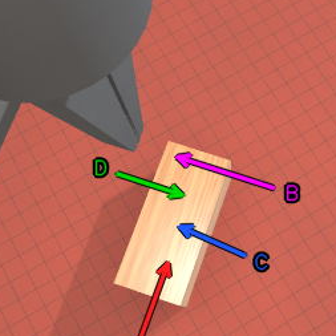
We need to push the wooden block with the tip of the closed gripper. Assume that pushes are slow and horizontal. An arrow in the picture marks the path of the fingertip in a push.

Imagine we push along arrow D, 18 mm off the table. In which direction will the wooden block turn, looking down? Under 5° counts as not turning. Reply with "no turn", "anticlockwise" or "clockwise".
clockwise
